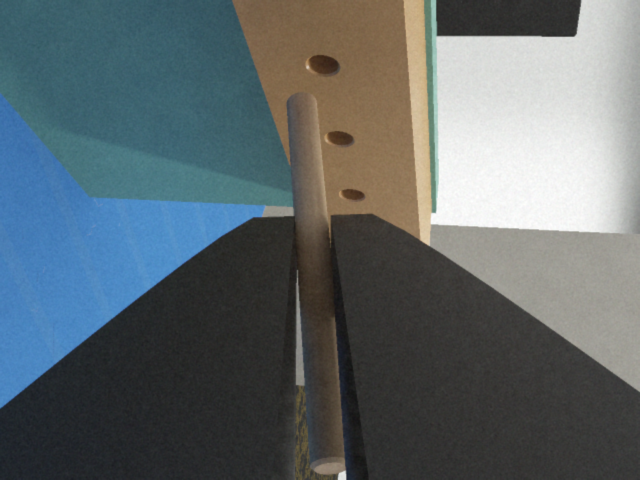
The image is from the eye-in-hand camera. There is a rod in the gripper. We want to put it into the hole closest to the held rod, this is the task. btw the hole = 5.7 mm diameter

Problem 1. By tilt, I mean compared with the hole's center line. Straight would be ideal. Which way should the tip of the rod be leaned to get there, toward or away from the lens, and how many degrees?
Toward the lens, 12°
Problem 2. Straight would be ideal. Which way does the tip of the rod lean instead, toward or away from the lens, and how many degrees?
Away from the lens, 12°
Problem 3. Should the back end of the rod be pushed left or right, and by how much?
Left, 10°
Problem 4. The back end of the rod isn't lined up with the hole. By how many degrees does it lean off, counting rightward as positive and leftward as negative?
+10°
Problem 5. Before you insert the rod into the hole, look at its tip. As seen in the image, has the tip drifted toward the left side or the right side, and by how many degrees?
The left side, 10 degrees
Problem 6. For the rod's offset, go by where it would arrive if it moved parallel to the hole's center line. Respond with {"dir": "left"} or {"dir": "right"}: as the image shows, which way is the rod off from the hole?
{"dir": "left"}
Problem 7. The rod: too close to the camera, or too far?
Too close
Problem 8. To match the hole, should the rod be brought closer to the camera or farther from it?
Farther
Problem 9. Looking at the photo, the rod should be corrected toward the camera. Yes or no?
No
